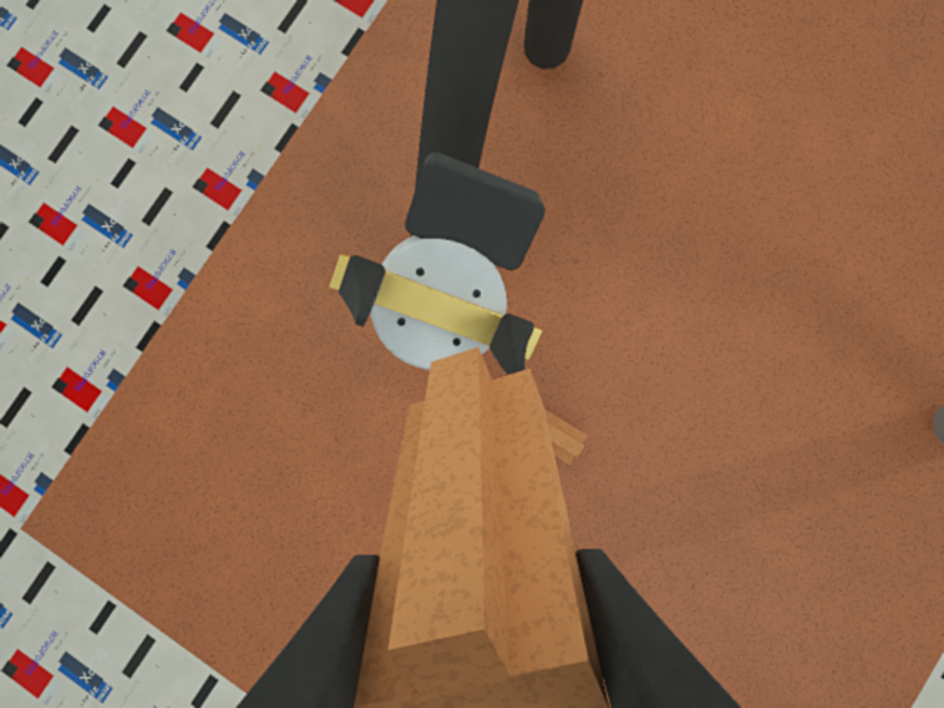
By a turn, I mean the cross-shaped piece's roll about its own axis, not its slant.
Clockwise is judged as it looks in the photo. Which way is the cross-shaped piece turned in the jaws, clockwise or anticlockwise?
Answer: Anticlockwise
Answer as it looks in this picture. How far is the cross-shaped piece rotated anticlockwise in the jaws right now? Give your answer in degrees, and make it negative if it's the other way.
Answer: 18
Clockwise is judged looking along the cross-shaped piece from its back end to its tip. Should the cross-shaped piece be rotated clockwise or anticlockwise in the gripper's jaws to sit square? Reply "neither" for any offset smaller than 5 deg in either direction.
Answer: Clockwise
